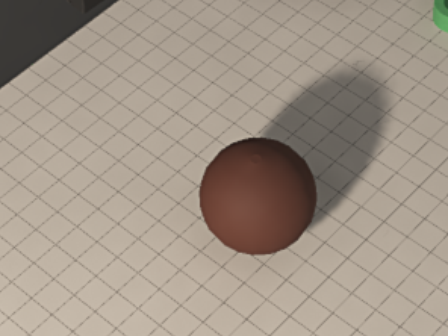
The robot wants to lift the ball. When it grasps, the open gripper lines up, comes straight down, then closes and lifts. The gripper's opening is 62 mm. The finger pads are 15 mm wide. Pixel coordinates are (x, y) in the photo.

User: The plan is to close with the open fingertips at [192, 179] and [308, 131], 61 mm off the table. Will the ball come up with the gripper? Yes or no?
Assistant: No
